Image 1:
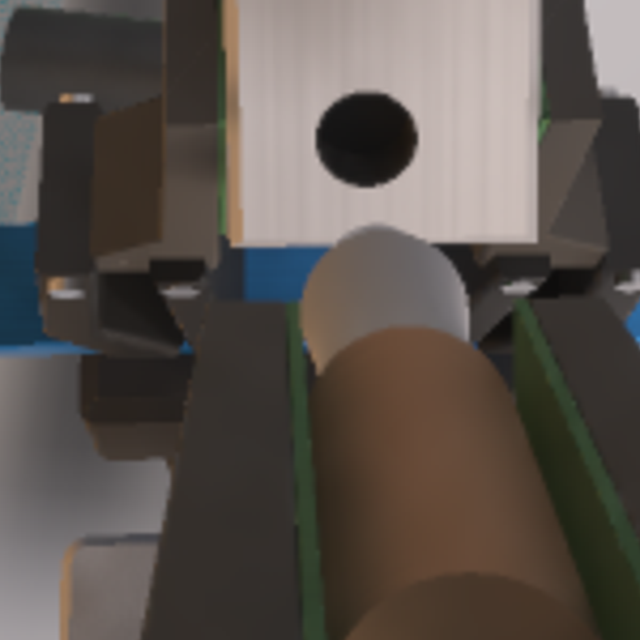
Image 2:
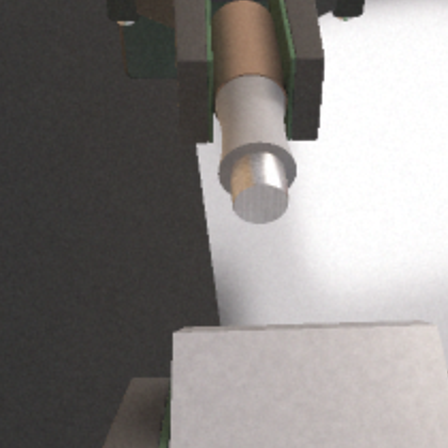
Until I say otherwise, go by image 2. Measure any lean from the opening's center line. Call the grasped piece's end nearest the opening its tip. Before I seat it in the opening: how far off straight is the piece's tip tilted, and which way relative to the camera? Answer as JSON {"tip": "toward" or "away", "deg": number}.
{"tip": "toward", "deg": 9.2}

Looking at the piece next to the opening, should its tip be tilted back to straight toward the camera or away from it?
Its tip should be tilted back away from the camera.

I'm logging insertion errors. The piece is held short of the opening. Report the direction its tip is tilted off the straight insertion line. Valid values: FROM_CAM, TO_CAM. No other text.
TO_CAM

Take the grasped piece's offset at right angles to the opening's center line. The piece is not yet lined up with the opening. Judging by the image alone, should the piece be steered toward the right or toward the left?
Toward the right

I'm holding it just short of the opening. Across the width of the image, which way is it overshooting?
To the left.

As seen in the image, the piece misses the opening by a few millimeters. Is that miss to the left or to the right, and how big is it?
To the left, 1.5 mm
